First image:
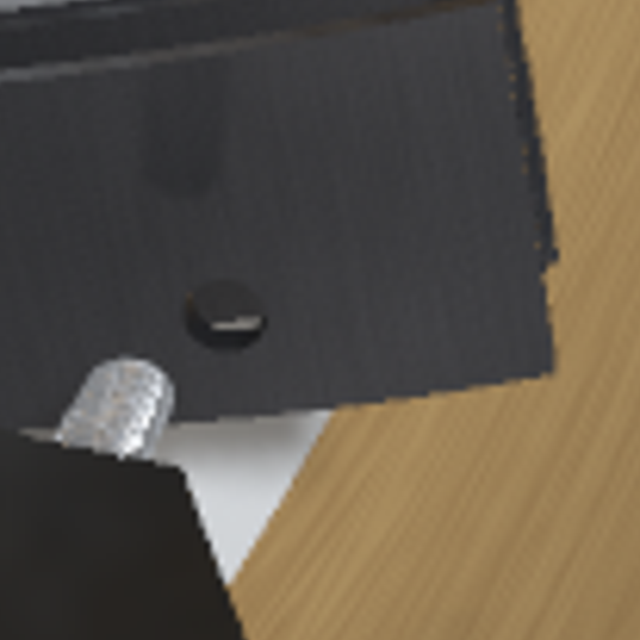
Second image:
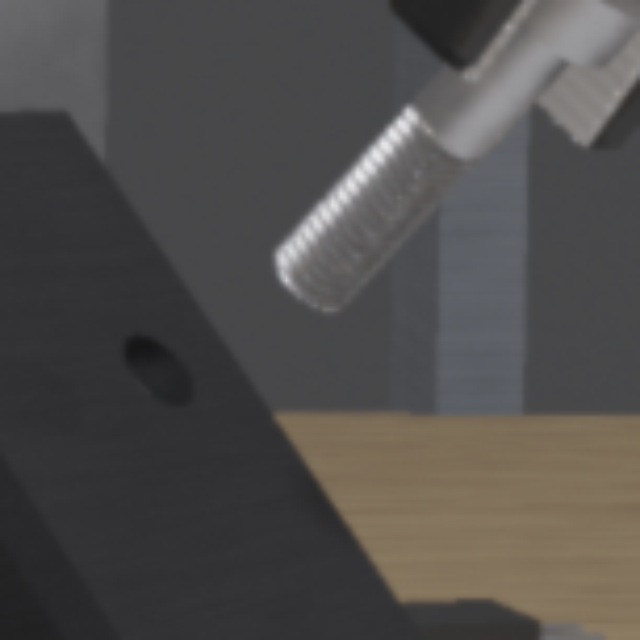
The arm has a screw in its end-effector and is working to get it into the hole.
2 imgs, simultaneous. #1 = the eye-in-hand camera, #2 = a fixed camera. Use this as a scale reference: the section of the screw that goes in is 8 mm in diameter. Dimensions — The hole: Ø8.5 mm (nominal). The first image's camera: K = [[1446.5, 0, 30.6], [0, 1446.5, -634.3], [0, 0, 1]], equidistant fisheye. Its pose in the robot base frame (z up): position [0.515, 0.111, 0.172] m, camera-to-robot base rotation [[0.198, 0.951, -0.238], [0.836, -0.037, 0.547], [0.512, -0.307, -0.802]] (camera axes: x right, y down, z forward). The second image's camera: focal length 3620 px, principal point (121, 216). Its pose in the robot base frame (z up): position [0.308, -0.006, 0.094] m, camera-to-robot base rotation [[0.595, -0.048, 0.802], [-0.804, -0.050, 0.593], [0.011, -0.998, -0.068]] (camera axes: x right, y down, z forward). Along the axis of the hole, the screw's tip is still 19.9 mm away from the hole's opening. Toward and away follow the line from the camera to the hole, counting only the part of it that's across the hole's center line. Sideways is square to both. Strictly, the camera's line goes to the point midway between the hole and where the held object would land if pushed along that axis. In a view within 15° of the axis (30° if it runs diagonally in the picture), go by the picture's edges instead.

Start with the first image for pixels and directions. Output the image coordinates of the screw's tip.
(129, 394)
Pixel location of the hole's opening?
(224, 316)
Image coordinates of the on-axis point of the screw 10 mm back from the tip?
(104, 443)
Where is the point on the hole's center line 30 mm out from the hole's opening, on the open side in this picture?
(161, 468)
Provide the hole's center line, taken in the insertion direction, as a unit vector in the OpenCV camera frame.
[0.29, 0.18, 0.94]
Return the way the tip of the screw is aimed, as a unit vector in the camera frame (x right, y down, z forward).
[0.27, 0.24, 0.93]
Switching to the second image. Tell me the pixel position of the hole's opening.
(159, 371)
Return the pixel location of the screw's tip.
(309, 280)
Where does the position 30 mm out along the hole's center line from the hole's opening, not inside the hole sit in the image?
(367, 168)
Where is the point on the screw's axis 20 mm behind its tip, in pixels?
(444, 133)
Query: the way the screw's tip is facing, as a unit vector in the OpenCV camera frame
[-0.55, 0.65, 0.52]
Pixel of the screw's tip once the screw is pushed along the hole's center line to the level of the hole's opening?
(171, 412)
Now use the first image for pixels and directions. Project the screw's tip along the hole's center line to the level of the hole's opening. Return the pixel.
(175, 301)
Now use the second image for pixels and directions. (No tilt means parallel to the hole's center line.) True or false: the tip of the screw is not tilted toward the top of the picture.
True
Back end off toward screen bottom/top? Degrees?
Toward screen top, 3°
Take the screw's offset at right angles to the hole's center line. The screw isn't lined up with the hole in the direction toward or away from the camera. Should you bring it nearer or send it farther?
Farther
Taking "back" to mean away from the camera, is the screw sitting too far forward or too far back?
too far forward
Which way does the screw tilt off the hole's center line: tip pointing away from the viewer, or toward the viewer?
Away
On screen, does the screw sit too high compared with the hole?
No
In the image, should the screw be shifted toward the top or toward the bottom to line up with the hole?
Toward the top
